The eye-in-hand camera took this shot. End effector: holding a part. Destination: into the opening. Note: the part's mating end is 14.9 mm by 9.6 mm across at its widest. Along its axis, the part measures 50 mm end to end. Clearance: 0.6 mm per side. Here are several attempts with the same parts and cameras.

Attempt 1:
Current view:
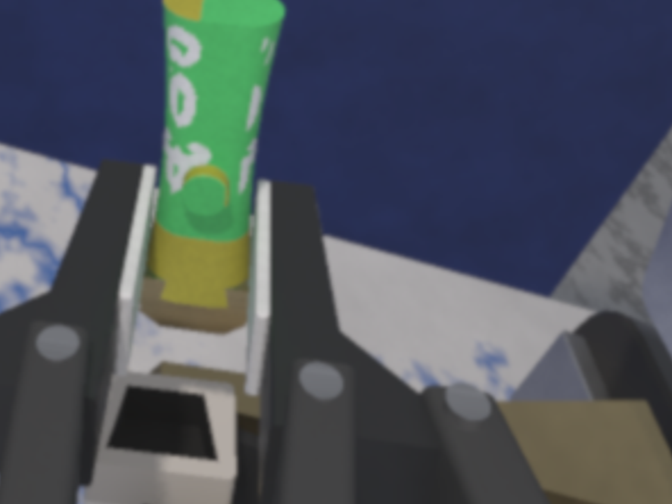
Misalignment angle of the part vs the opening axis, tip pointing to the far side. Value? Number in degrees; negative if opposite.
-1.7

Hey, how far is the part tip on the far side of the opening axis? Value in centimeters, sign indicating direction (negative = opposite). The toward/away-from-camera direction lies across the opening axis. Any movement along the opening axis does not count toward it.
0.22

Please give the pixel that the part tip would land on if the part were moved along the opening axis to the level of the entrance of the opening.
(179, 410)

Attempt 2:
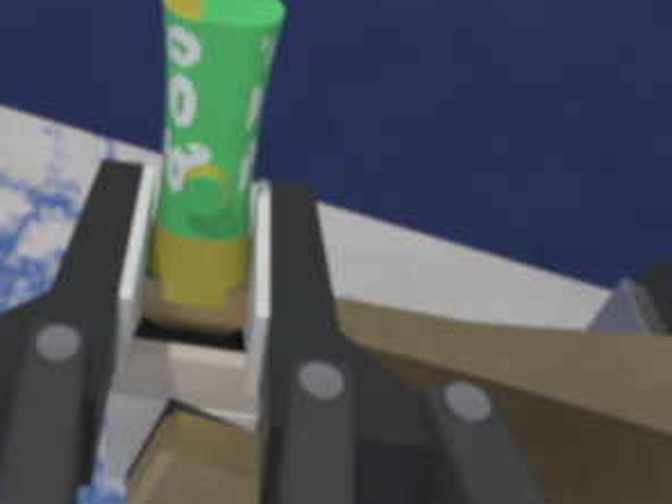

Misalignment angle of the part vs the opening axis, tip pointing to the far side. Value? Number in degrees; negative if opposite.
0.0

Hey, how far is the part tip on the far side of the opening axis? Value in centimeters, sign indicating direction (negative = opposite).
0.00

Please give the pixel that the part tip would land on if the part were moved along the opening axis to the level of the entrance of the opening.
(192, 316)

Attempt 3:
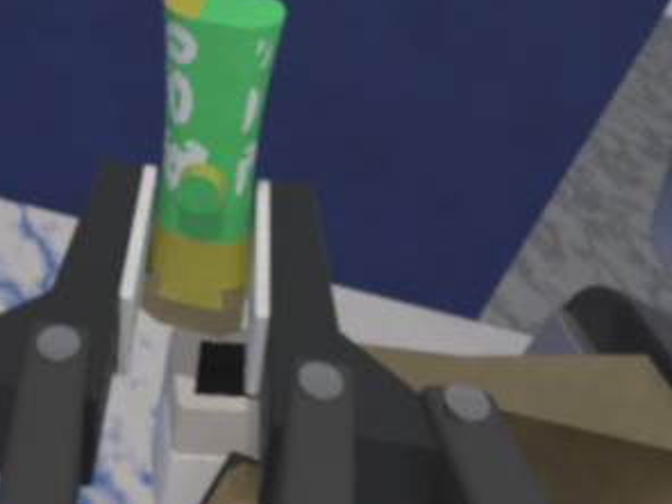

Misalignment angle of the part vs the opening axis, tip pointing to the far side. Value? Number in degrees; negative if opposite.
4.8

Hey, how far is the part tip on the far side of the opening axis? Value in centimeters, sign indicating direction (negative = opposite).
-0.57

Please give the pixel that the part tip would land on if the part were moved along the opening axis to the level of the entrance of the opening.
(181, 383)

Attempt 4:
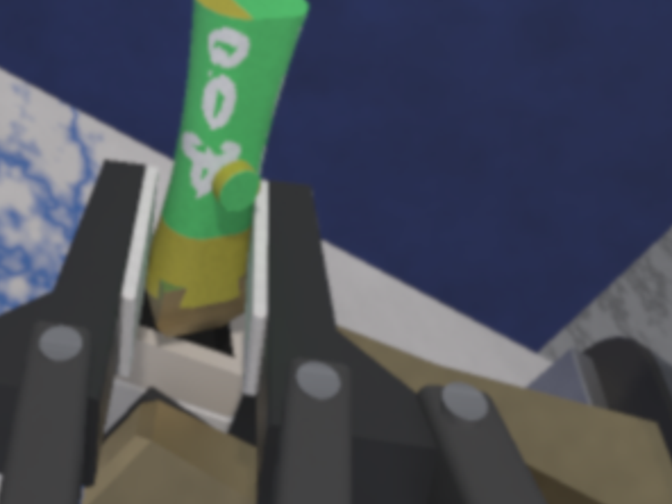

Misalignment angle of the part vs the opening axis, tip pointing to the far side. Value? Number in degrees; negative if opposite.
-2.5

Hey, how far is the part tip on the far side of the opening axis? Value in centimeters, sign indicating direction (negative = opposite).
-0.19

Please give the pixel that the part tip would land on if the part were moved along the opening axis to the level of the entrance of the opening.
(184, 321)

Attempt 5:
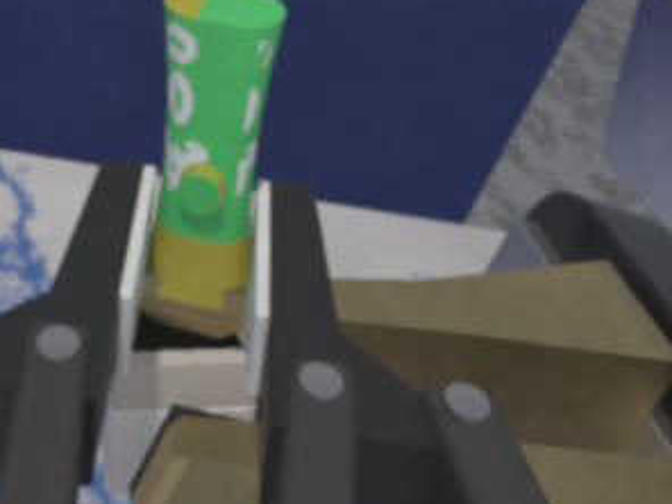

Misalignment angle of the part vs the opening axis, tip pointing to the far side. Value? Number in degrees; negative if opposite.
0.0

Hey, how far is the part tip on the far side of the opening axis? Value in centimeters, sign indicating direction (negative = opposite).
-0.12

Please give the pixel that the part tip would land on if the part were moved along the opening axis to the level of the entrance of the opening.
(192, 328)

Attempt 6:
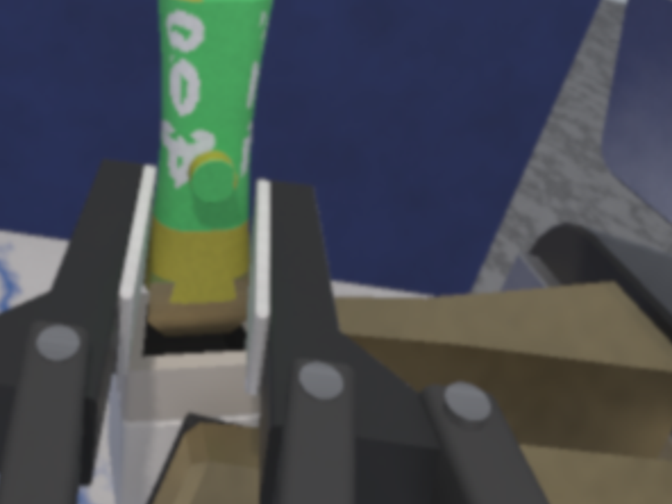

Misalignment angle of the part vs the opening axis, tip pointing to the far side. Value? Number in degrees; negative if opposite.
0.2

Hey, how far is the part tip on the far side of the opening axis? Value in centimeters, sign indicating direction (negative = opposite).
0.04

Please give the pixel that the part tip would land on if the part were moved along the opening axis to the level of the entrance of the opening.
(193, 324)

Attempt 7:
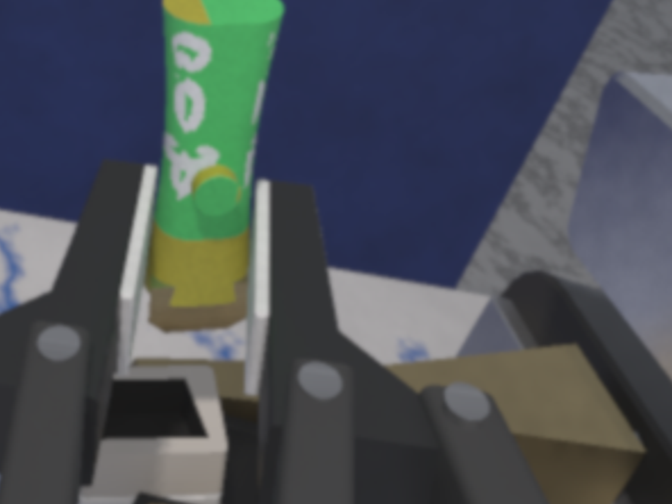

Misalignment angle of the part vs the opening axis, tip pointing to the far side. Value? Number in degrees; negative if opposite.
2.1

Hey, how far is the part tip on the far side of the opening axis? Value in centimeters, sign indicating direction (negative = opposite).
-0.17

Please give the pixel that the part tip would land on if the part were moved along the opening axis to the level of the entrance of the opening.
(180, 421)

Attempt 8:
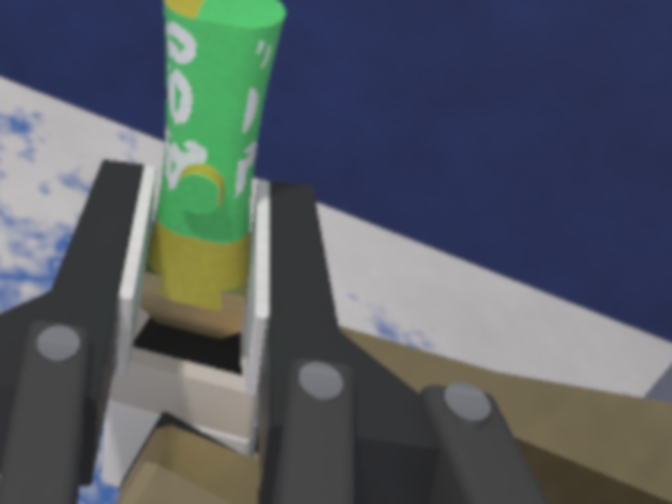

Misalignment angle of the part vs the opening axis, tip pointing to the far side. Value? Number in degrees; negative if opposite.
0.0

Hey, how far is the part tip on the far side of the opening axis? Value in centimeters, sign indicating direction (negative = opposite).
0.01

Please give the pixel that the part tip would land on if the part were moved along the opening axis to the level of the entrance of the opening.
(191, 331)
